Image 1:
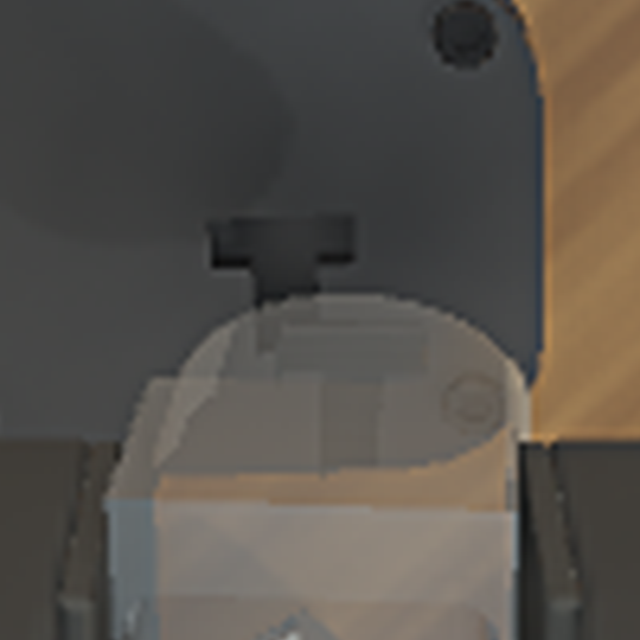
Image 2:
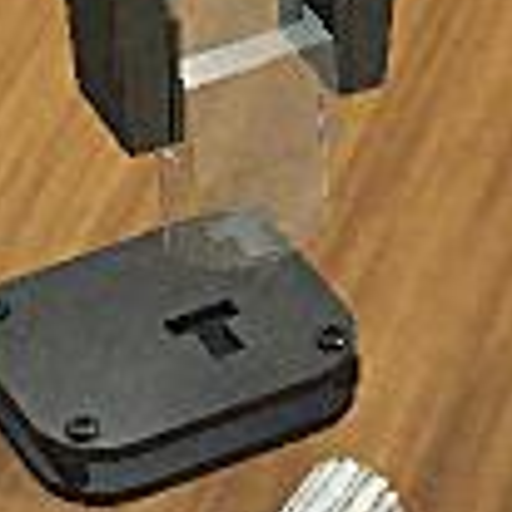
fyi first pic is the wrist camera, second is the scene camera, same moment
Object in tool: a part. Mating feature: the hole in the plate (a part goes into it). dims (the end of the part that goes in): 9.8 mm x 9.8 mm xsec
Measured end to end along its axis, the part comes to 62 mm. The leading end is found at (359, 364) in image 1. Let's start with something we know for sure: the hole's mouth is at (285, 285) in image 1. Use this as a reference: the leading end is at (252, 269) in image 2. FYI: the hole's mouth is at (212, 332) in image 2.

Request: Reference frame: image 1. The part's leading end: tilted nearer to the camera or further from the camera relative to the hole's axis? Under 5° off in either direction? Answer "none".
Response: none
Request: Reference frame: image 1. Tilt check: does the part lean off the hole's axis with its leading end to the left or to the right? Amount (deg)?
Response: 3° right
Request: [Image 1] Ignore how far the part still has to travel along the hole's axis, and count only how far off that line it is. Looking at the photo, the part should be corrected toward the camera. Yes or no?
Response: Yes
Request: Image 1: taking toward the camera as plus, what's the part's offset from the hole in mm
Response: -1.6 mm
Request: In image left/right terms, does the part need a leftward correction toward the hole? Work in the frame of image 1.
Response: Yes
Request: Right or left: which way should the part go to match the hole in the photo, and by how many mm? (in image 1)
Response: Left, 5.7 mm
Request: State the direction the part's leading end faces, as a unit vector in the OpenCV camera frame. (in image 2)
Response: [0.02, 0.68, 0.74]
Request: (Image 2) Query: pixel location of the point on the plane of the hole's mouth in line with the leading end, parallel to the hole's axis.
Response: (253, 328)
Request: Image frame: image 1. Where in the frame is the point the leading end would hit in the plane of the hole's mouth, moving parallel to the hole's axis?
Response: (360, 309)
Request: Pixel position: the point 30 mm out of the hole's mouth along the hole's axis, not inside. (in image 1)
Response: (269, 448)
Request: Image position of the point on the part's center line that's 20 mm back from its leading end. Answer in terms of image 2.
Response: (241, 161)
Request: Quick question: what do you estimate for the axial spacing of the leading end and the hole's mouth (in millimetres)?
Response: 11.0
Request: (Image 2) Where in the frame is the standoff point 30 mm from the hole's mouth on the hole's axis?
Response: (206, 168)
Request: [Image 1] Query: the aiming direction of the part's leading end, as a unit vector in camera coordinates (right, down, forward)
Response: [0.07, -0.48, 0.88]
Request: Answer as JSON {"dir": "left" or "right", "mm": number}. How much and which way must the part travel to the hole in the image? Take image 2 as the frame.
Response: {"dir": "left", "mm": 5.9}
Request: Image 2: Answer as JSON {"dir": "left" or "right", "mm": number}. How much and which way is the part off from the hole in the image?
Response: {"dir": "right", "mm": 5.9}
